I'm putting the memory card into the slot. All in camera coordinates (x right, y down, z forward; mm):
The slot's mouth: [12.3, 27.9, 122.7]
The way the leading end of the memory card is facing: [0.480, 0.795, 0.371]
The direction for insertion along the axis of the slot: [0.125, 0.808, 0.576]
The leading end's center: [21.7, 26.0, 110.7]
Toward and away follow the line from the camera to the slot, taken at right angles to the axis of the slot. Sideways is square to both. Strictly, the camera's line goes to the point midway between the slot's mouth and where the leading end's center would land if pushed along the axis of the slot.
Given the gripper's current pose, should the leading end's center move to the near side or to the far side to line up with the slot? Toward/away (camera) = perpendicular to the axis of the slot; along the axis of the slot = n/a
Far side
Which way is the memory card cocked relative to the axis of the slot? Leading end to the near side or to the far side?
Near side
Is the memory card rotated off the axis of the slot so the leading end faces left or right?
Right
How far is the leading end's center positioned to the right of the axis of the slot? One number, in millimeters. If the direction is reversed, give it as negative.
11.0
